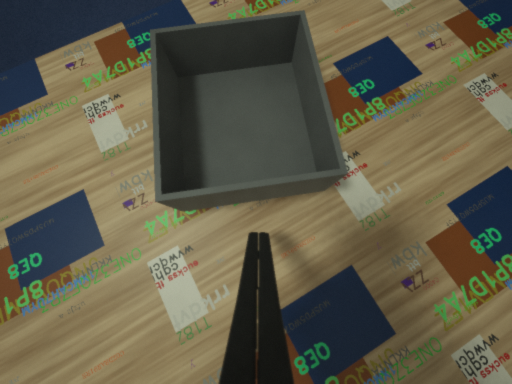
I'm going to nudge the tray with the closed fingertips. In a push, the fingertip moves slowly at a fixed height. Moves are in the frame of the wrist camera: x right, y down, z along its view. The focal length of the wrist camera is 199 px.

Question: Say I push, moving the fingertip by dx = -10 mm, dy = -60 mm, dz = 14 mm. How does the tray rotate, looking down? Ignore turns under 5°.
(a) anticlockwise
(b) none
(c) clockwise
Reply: b

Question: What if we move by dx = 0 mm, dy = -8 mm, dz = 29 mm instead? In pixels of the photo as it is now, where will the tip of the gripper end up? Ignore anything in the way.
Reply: [258, 217]
